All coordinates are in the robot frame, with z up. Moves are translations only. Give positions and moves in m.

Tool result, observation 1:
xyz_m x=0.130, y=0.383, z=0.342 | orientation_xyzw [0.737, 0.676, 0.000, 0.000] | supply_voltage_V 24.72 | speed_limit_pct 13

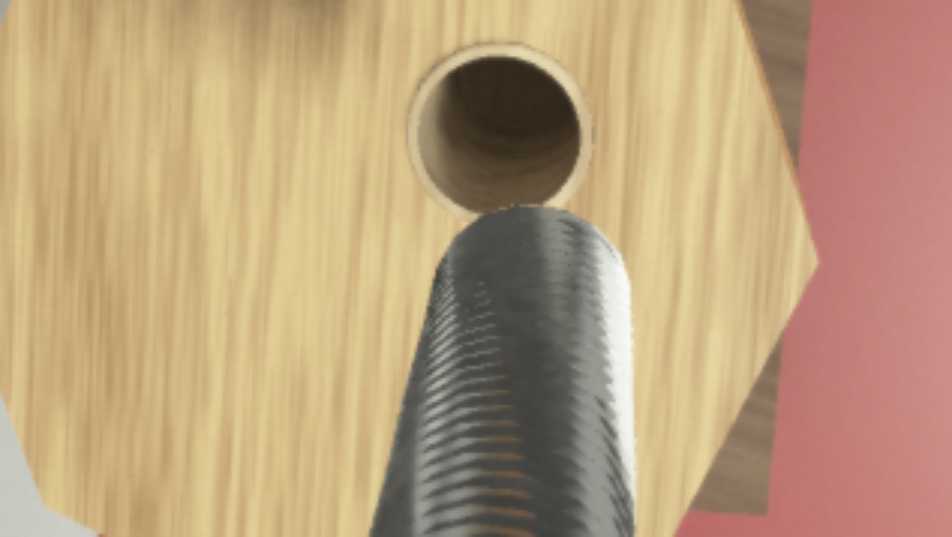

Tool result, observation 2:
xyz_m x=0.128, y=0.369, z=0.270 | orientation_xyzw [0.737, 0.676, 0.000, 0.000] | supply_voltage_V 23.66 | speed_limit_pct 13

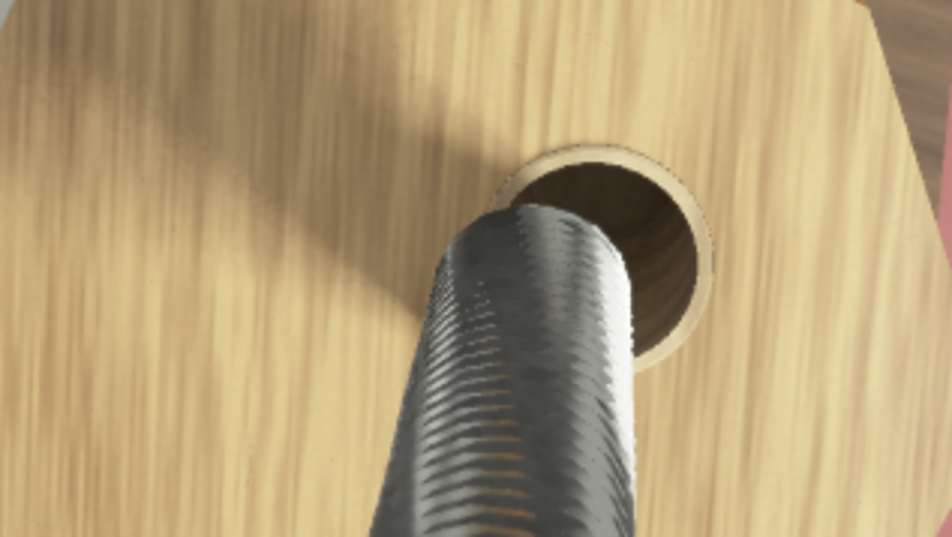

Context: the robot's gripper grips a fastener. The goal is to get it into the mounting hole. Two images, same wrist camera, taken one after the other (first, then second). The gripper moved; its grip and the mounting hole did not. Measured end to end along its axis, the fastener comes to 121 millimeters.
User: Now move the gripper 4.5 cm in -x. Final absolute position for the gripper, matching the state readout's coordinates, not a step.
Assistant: x=0.083, y=0.369, z=0.270
